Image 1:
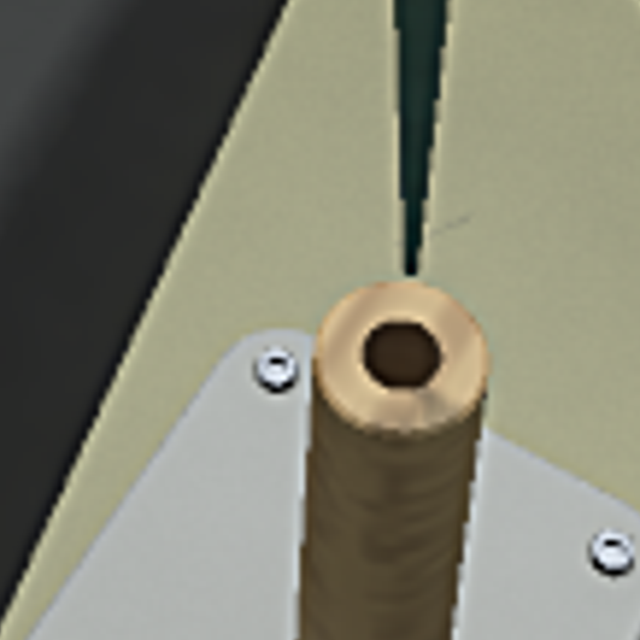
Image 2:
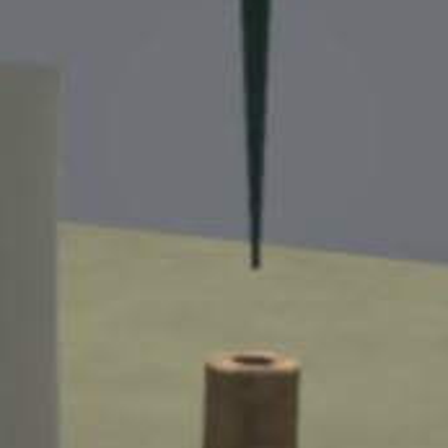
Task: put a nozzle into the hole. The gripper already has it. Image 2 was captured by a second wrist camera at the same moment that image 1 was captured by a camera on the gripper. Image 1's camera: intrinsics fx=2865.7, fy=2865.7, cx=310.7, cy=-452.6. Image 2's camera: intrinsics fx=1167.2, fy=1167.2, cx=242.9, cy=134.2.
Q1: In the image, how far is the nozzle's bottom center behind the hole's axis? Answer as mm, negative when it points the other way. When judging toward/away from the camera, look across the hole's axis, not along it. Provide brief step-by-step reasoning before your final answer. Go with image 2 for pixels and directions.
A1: Image 2: bottom at [255, 269], hole at [252, 360]
Image 1: bottom at [411, 269], hole at [401, 354]
Let g be the gap along the axis, d the offset away from image 2's camera, and s the offset to the right in image 2
s ≈ 0.0 mm
In image 2 it looks 11.9 mm out along the axis: 0.98 g + 0.22 d = 11.9
In image 1 it looks 5.6 mm out along the axis: 0.52 g + 0.85 d + 0.08 s = 5.6
Solving: g = 12.4 mm, d = -1.0 mm
Answer: -1.0
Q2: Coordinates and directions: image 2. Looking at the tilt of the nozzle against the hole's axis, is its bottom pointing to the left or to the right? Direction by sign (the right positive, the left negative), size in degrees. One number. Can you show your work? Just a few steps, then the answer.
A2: Bottom at [255, 269]
30 mm back along its center line: [255, 42]
If it were straight, that would be at [263, 42]
The difference has a component of 7.6 px to the left
At about 7.57 px/mm, that's 7.6 / 7.57 = 1.0 mm
Its back end leans asin(1.0 / 30) = 2° that way, so its bottom points to the right
Answer: 2
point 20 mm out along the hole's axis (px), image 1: [417, 193]
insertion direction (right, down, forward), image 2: [-0.03, 1.00, 0.03]
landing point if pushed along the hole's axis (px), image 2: [252, 362]
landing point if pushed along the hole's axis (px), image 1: [401, 367]
